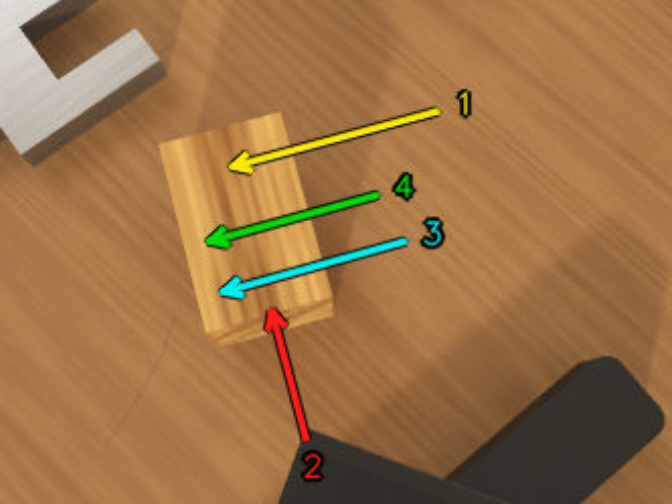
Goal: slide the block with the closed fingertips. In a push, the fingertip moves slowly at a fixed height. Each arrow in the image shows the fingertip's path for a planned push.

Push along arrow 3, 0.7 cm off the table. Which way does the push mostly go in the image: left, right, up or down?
left

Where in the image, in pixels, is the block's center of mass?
(251, 235)

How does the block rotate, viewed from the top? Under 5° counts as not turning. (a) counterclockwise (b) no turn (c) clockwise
c
